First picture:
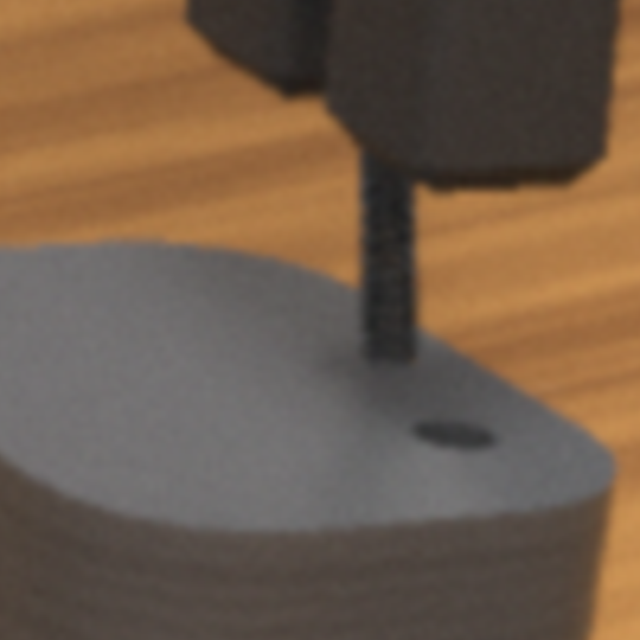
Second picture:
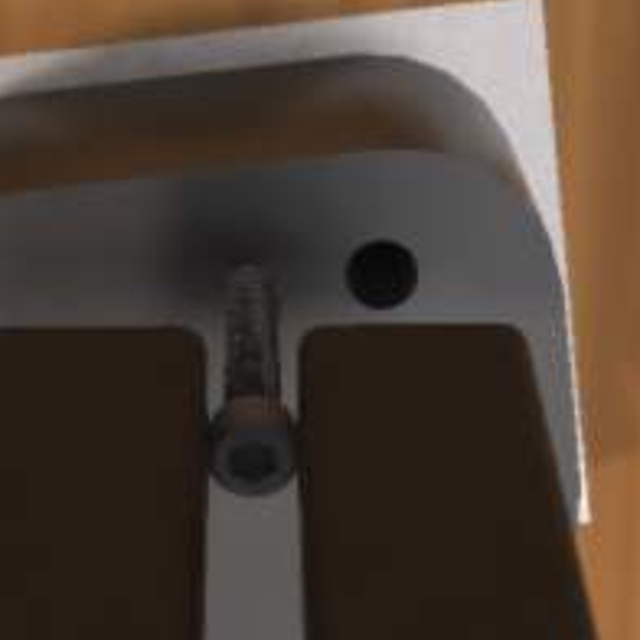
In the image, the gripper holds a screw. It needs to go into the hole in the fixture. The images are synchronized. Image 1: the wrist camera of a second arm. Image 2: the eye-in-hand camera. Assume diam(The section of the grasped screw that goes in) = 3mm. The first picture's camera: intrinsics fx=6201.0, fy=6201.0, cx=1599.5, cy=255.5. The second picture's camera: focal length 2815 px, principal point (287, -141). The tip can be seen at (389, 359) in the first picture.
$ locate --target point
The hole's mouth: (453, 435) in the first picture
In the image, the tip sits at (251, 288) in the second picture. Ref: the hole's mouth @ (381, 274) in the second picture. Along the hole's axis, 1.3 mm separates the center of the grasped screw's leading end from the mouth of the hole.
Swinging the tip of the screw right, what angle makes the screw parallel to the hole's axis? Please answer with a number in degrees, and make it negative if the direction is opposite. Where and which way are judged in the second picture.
-3
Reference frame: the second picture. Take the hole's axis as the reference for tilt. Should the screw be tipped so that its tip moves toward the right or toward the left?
Its tip should move toward the left.
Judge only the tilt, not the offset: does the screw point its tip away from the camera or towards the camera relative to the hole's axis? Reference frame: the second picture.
towards
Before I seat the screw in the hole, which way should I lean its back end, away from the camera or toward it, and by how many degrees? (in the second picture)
Toward the camera, by 8 degrees.
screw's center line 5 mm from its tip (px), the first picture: (388, 265)
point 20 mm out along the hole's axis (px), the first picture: (509, 47)
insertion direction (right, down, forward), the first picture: [-0.18, 0.95, 0.27]
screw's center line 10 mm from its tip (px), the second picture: (252, 380)
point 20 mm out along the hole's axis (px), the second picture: (414, 416)
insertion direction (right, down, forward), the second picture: [-0.05, -0.21, 0.98]
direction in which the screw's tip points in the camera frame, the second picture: [-0.01, -0.34, 0.94]
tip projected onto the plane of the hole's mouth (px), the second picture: (251, 279)
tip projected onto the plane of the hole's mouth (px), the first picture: (386, 384)
